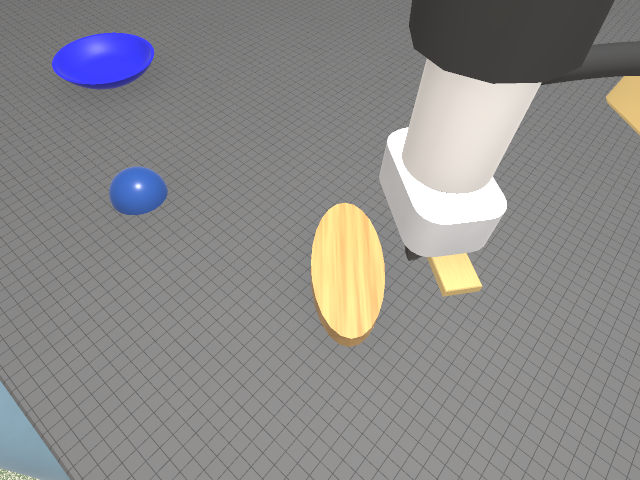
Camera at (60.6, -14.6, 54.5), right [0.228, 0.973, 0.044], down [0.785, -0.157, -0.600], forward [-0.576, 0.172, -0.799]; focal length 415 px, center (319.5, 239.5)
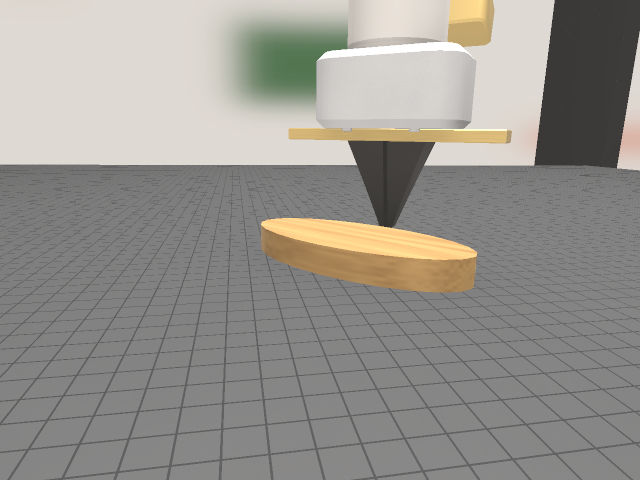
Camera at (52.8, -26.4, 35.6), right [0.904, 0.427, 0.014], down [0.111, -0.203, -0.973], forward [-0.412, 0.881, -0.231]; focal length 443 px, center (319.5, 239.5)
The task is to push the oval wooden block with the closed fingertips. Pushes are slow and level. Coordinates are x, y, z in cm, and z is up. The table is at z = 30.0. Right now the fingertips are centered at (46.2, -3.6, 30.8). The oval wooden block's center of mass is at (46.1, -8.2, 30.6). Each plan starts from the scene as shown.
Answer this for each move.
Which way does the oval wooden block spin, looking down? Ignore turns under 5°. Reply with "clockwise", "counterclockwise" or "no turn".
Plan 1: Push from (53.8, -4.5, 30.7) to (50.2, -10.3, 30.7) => clockwise
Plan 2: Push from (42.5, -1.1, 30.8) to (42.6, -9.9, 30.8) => counterclockwise
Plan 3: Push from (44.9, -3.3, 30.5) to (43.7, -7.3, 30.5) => counterclockwise
